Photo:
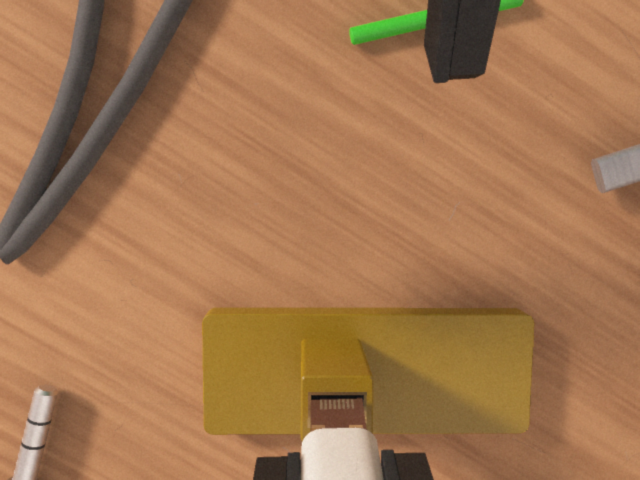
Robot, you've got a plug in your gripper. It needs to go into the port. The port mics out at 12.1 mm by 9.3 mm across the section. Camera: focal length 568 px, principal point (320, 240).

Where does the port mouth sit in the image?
(337, 409)

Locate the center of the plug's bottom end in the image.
(336, 411)

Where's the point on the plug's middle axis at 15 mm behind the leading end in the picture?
(339, 454)

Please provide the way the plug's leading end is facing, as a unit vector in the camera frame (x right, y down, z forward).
[-0.01, -0.29, 0.96]

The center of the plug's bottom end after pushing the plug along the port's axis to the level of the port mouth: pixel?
(336, 409)

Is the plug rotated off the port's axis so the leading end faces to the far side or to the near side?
Near side

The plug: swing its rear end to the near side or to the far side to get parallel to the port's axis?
Near side

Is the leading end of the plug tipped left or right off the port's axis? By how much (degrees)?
2.3 degrees right

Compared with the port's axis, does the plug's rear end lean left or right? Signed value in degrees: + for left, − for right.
2.3

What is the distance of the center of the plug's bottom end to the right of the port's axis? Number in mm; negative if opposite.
-0.2

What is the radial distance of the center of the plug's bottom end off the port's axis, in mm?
0.2
